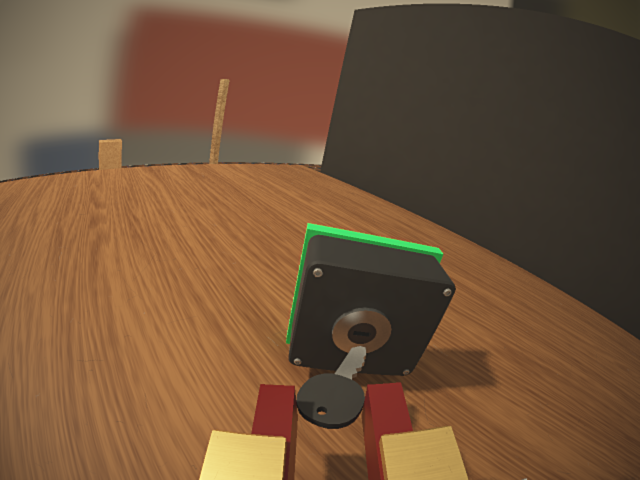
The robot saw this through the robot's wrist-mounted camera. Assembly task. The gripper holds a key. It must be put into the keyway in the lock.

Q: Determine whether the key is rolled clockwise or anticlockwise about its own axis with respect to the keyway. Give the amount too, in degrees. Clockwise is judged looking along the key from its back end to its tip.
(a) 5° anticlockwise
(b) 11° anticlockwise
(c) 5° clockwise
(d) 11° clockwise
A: b

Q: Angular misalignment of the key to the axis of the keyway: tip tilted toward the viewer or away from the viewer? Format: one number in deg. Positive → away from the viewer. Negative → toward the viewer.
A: 11

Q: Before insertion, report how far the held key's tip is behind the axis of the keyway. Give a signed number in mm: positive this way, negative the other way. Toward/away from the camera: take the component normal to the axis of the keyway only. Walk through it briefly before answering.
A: Tip at [362, 348], keyway at [362, 333]
Gap along the axis ≈ 11.2 mm
Pushed straight in, it lands at [360, 333]
Its miss has a component of 0.9 px toward the viewer
Scale that way ≈ 1.4 px/mm
Offset = 0.9 / 1.4 = 0.6 mm
Answer: -0.6

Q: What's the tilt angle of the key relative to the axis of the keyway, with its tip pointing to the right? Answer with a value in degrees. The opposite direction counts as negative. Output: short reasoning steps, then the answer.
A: Tip at [362, 348]
30 mm back along its center line: [336, 390]
If it were straight, that would be at [370, 399]
The difference has a component of 32.2 px to the left
At about 2.47 px/mm, that's 32.2 / 2.47 = 13.0 mm
Its back end leans asin(13.0 / 30) = 26° that way, so its tip points to the right
Answer: 26
